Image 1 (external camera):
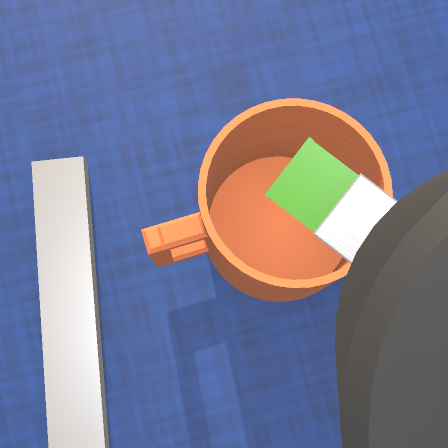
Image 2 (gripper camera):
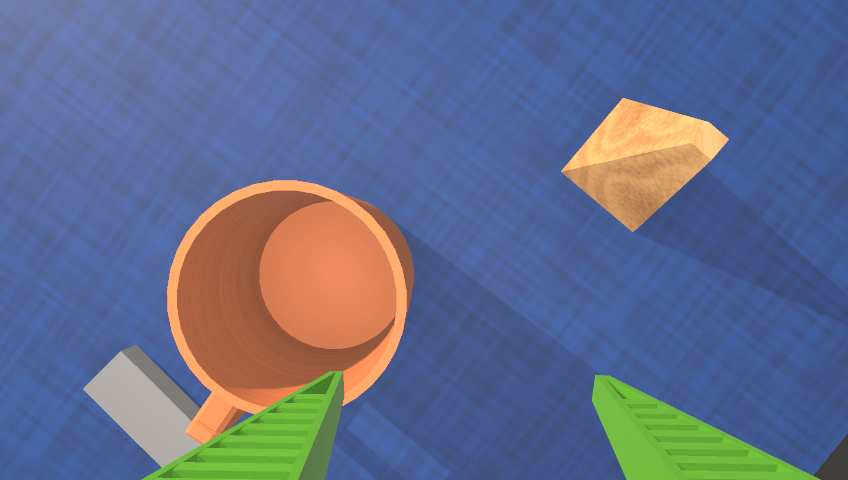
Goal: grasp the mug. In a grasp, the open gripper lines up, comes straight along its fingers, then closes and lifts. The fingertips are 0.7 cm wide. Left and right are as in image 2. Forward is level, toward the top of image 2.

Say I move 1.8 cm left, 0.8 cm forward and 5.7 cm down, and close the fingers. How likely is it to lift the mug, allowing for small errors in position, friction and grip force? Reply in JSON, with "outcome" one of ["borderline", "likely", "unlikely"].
{"outcome": "borderline"}
